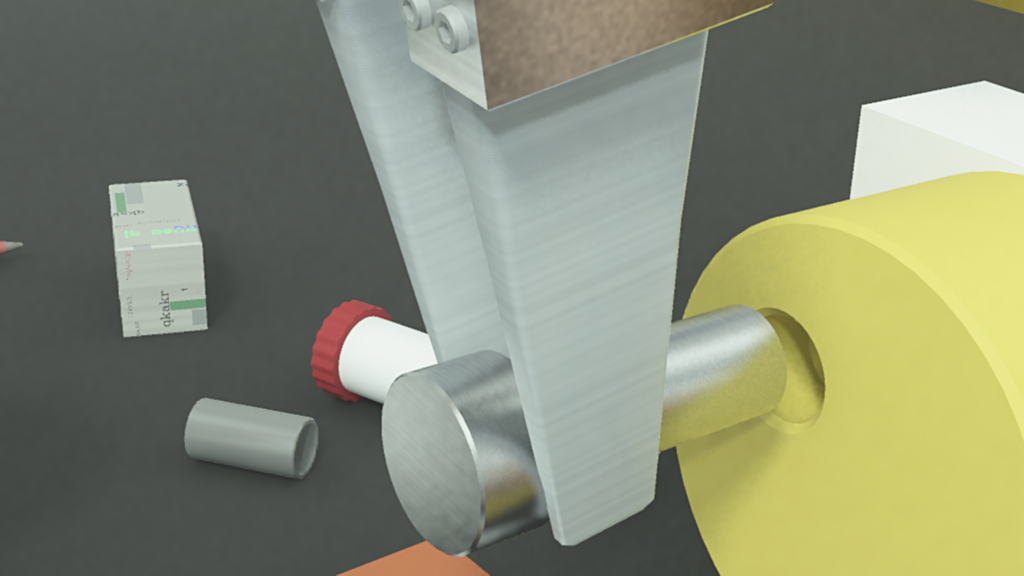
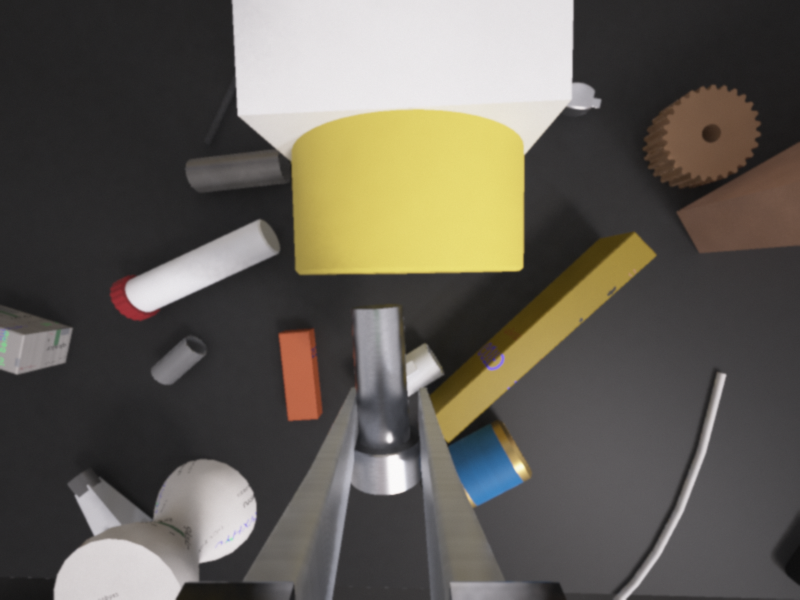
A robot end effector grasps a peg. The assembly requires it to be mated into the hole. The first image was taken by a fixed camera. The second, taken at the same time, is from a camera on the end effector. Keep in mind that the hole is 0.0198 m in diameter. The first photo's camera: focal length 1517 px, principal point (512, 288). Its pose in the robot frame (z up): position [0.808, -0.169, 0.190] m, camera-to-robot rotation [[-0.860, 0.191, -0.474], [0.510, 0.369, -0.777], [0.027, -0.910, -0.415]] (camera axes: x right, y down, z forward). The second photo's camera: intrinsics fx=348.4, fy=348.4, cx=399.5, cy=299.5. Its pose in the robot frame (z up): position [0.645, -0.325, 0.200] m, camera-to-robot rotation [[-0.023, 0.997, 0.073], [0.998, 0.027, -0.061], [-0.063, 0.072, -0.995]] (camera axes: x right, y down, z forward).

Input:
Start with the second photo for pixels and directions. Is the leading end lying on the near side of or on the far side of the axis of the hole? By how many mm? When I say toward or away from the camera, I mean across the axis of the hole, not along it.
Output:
8.0 mm to the near side

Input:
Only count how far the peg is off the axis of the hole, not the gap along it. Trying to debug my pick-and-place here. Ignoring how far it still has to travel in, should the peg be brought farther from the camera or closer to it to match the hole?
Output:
Farther

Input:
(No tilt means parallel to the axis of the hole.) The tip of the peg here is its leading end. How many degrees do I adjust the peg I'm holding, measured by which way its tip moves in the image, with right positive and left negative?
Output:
2.2°

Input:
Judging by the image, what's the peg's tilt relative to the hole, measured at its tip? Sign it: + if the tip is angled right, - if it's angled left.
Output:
-2.2°

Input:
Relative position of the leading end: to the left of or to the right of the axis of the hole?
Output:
right
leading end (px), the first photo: (746, 359)
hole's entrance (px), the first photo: (779, 371)
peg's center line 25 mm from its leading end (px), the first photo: (630, 398)
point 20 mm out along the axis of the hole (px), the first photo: (690, 398)
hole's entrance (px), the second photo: (367, 273)
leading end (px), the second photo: (376, 306)
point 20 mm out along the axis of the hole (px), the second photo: (368, 325)
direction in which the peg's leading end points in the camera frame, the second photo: [-0.05, -1.00, -0.07]
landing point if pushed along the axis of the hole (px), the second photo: (376, 272)
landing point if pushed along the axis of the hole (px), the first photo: (801, 342)
